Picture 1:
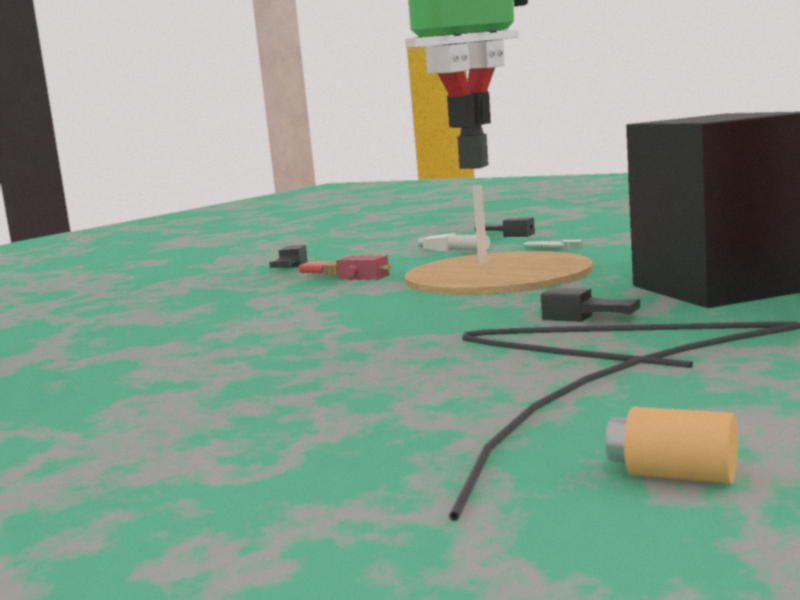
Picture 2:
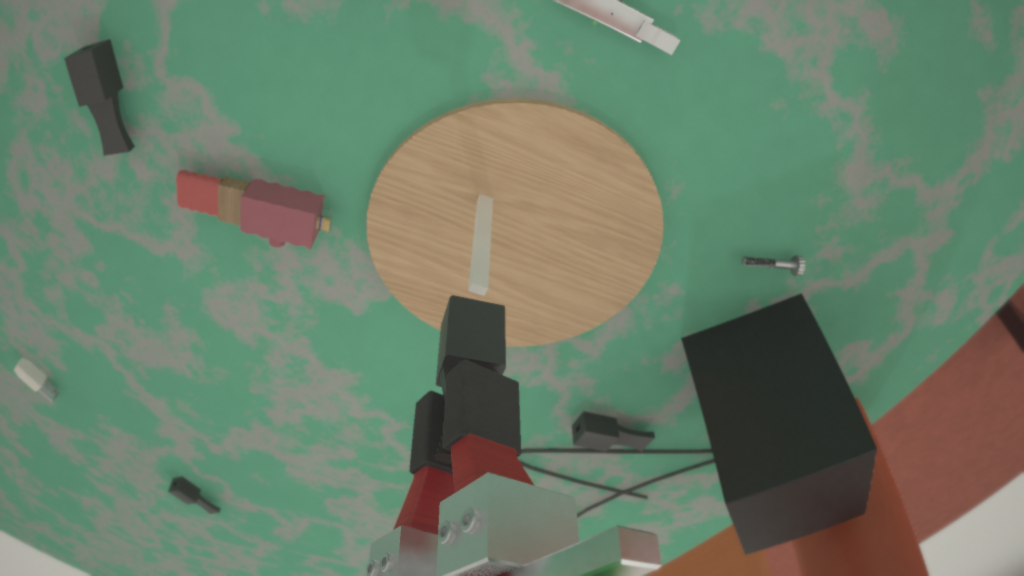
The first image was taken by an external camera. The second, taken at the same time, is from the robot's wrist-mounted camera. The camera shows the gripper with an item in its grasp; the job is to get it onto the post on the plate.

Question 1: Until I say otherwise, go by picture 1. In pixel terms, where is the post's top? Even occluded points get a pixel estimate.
(477, 185)
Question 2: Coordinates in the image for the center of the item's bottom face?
(474, 167)
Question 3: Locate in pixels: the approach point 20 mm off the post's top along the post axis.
(474, 155)
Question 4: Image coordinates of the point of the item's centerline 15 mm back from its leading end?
(472, 144)
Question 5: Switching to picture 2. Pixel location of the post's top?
(478, 289)
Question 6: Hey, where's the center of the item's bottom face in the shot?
(472, 316)
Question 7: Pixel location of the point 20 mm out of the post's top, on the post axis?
(475, 336)
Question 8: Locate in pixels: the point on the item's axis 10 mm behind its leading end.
(471, 342)
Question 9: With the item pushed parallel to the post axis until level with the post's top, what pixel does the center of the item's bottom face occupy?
(474, 288)
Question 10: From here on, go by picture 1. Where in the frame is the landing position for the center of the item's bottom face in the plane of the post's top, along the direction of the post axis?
(475, 185)
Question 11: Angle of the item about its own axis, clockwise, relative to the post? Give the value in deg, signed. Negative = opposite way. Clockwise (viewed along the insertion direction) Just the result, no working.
-6
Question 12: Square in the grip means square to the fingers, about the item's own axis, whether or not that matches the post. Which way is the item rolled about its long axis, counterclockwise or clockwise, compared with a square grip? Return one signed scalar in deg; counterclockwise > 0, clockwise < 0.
19
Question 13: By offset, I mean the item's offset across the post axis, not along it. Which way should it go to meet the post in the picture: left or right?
Right
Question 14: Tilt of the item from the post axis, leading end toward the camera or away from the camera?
away
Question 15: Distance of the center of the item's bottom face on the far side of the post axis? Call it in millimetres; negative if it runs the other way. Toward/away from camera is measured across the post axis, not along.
0.7
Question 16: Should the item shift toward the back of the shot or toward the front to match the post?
Toward the front
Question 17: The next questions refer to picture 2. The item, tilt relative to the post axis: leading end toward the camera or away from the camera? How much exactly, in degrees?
toward, 3 deg
